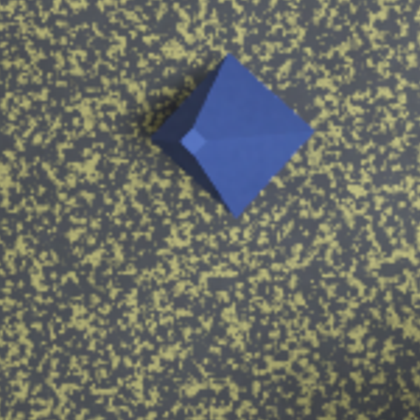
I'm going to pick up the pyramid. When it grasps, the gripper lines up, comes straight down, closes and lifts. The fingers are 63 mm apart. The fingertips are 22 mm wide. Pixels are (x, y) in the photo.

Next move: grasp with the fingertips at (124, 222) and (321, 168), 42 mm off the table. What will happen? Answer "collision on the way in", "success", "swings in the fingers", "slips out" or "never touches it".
slips out
